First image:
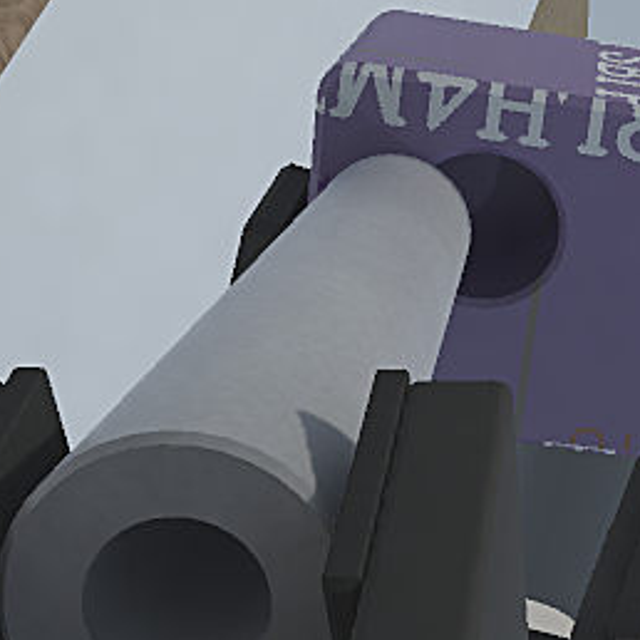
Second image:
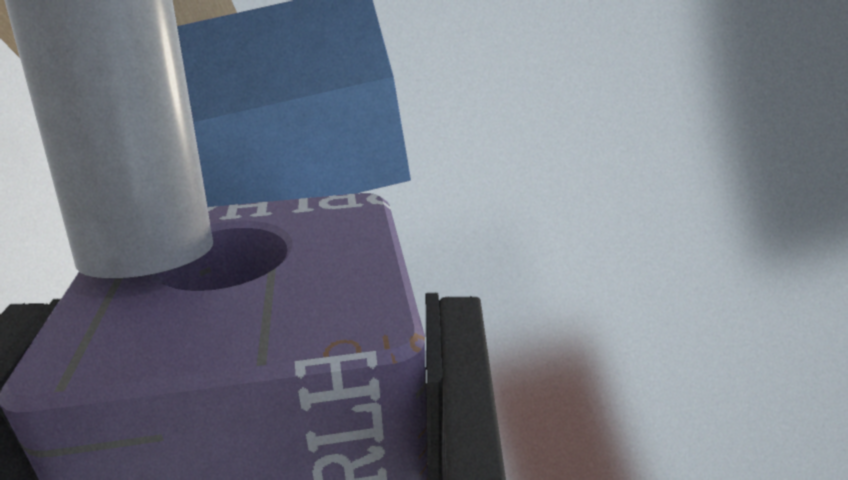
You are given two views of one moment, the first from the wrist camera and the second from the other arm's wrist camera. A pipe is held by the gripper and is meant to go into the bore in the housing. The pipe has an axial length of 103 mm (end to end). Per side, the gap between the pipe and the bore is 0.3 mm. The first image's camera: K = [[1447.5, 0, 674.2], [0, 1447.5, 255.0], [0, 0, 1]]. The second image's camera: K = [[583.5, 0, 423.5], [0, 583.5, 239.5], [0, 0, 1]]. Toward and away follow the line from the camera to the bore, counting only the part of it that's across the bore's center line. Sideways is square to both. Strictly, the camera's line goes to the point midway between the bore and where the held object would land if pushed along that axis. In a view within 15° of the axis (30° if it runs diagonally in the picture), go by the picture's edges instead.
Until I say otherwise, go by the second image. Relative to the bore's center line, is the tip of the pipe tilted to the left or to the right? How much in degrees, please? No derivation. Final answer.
3.5 deg left

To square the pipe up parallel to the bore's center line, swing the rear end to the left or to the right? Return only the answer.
Left

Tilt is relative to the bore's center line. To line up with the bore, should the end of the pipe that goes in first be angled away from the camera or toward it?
away

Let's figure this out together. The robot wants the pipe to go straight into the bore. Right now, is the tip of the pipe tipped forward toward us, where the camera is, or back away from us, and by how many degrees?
Forward toward us, 7.4 degrees.
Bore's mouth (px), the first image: (481,229)
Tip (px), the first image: (393,230)
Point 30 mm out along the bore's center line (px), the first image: (455,321)
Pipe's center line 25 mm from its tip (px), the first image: (367,275)
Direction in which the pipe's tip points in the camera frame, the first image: [-0.08, -0.21, 0.98]
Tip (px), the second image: (146,251)
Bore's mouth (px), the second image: (223,252)
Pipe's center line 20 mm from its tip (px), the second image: (117,115)
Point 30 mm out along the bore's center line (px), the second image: (177,51)
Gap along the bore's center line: 2.0 mm
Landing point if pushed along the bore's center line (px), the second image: (150,263)
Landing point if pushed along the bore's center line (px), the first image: (395,225)
